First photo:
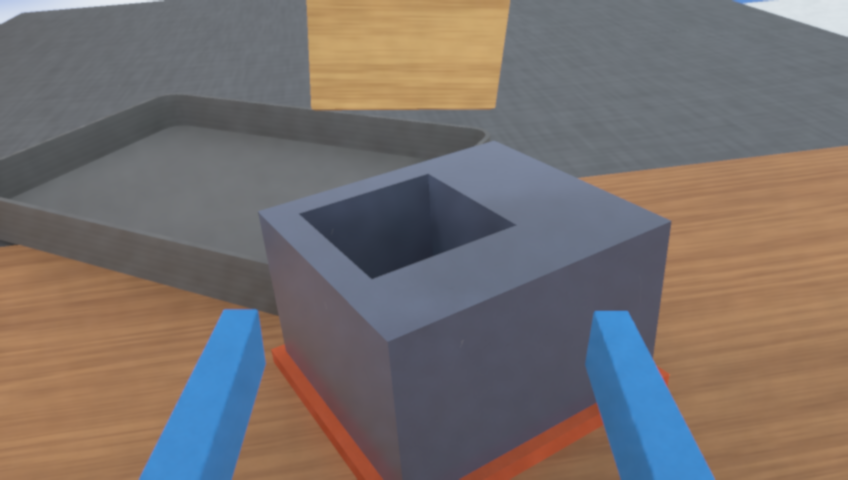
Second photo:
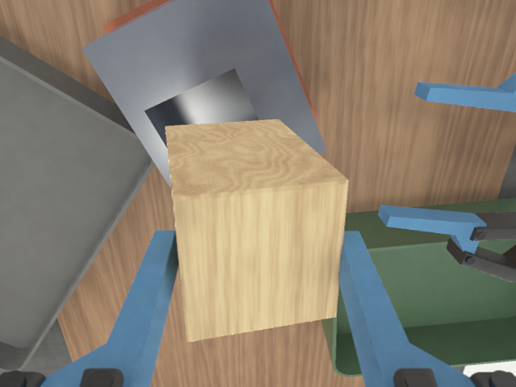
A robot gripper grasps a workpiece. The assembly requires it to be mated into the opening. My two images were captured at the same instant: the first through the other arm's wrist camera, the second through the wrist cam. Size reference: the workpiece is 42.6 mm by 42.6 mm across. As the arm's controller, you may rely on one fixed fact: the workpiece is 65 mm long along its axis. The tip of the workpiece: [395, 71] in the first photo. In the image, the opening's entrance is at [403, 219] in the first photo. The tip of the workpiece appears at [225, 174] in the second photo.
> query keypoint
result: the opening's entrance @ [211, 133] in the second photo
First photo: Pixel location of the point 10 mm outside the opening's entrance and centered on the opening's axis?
[401, 188]
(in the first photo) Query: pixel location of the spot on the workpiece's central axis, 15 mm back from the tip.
[397, 13]
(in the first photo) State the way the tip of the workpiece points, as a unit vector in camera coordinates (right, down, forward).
[-0.07, 0.78, 0.63]
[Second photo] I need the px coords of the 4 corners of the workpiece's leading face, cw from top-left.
[167, 127], [275, 120], [274, 215], [177, 226]
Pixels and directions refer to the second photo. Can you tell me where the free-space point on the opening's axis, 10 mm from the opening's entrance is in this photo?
[210, 141]
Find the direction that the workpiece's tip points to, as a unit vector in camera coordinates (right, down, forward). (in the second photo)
[-0.23, -0.40, 0.89]
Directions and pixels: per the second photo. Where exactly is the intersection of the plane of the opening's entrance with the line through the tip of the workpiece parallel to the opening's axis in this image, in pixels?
[226, 132]
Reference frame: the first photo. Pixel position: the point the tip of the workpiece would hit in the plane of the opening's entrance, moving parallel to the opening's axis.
[408, 230]
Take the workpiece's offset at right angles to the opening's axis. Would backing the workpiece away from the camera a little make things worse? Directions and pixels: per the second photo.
No
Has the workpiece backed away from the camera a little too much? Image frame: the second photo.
No
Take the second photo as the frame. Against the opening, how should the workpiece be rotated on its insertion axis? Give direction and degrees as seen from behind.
Anticlockwise 24°
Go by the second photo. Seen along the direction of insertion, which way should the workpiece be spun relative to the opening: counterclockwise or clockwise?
It should be spun counterclockwise.
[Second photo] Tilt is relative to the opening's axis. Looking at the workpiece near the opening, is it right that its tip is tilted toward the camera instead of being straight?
No
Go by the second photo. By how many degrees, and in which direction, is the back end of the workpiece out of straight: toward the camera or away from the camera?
7°, toward the camera
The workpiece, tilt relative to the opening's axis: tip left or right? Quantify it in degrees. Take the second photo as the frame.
Left, 9°
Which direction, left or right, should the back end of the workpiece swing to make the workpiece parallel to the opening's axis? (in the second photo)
Left
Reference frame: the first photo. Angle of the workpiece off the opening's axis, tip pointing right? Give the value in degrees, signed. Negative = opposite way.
-6
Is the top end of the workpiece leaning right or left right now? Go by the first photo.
Right
